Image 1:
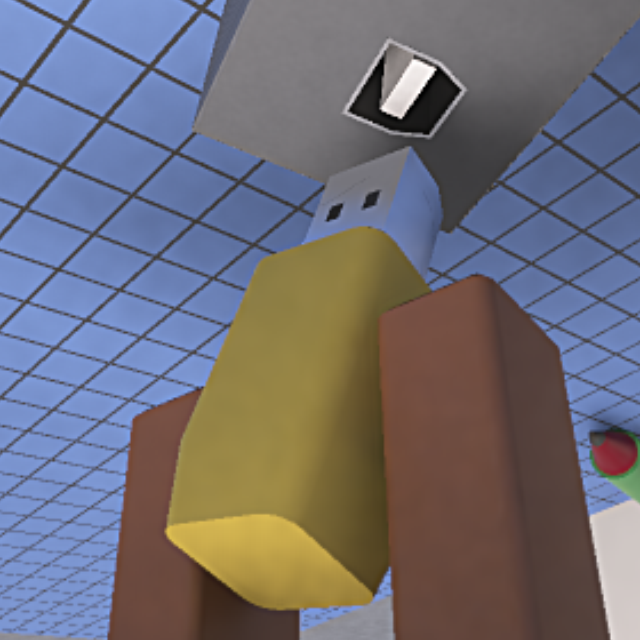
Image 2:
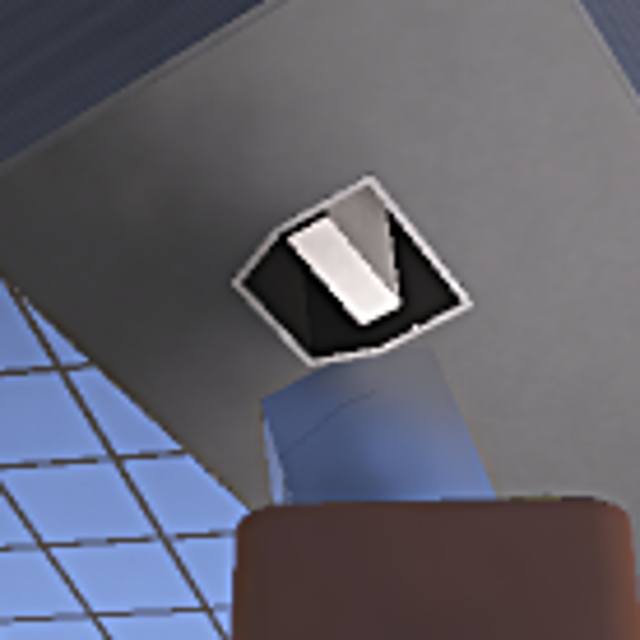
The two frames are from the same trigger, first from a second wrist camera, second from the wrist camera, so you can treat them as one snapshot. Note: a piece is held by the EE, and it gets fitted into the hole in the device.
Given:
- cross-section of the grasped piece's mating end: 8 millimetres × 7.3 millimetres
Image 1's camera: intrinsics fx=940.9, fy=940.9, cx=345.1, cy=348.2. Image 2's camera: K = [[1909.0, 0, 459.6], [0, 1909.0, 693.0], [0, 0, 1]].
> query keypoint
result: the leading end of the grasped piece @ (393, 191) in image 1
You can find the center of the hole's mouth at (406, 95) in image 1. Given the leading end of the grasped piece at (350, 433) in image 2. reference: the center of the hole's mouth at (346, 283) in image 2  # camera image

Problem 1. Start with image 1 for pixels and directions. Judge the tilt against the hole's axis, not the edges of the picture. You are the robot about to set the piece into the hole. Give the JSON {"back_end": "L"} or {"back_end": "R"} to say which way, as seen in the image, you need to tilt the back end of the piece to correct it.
{"back_end": "R"}

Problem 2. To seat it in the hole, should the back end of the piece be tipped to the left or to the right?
right

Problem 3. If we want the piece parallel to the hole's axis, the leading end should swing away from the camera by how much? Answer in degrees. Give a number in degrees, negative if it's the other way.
-3

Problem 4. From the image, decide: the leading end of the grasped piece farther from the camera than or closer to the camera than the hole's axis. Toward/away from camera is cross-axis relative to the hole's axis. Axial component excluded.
Farther

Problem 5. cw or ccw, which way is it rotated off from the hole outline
cw
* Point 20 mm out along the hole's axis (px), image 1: (394, 267)
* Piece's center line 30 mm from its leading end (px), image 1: (291, 499)
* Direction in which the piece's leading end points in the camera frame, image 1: [0.25, -0.75, 0.61]
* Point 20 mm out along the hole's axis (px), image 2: (388, 616)
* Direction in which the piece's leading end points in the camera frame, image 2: [-0.26, -0.71, 0.66]
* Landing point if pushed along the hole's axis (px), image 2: (330, 265)
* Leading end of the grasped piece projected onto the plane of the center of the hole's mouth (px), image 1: (399, 106)
